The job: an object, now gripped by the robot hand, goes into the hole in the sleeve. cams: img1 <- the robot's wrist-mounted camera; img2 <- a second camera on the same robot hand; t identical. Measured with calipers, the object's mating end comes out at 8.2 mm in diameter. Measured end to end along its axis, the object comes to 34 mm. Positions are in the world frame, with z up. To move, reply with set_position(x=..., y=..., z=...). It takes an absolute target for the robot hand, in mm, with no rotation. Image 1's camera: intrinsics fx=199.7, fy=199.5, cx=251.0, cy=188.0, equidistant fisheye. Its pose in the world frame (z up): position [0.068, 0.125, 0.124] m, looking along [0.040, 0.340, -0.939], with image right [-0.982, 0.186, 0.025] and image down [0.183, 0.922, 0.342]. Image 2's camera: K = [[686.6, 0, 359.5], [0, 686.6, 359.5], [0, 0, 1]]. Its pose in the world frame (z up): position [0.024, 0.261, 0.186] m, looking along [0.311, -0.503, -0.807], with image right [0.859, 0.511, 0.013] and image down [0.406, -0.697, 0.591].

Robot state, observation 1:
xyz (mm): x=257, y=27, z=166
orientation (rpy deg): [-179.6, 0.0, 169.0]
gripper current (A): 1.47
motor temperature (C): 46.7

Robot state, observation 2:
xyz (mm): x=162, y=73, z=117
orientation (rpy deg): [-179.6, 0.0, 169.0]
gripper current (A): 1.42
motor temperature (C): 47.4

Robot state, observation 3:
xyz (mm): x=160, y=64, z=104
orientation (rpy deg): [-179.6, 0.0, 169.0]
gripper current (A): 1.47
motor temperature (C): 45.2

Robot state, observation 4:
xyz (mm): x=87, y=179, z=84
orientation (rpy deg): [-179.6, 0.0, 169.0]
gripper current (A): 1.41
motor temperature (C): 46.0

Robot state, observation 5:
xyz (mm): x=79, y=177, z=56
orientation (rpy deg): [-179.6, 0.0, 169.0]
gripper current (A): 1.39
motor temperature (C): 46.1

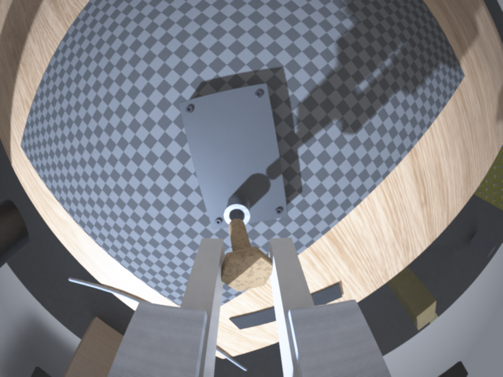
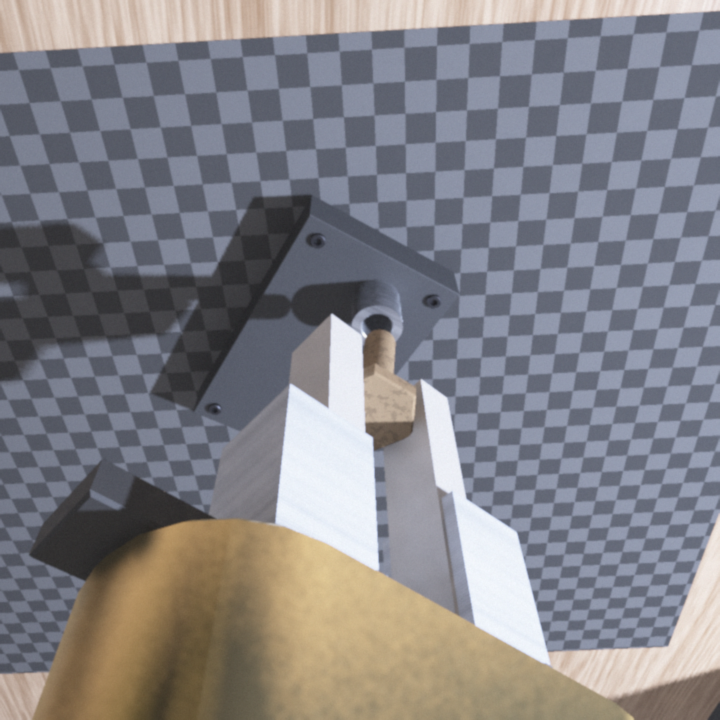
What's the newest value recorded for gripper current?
1.39 A
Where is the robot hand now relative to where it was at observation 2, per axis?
x=-83, y=104, z=-61
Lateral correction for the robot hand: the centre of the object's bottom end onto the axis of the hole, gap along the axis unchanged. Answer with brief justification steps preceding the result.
Now at x=79, y=177, z=56
Move by x=0, y=-1, z=0
x: 79 + 0 = 79
y: 177 - 1 = 176
z: 56 + 0 = 56
=> set_position(x=79, y=176, z=56)
